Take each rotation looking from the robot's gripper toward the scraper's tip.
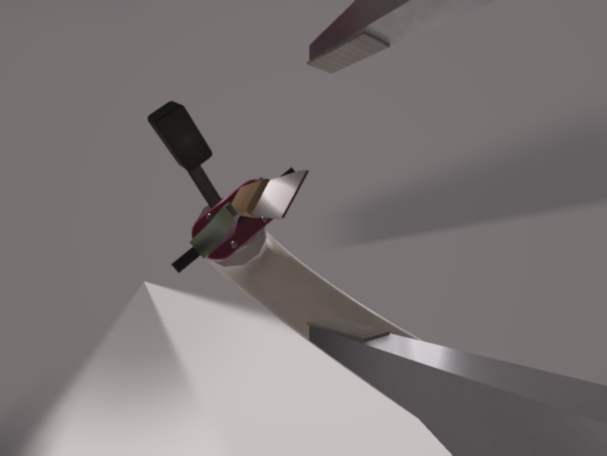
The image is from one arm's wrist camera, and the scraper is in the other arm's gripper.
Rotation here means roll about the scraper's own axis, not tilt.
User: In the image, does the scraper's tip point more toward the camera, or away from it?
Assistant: Toward

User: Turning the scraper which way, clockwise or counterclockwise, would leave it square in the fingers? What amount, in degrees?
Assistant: Counterclockwise, 22°

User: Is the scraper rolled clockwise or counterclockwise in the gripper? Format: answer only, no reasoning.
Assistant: Clockwise
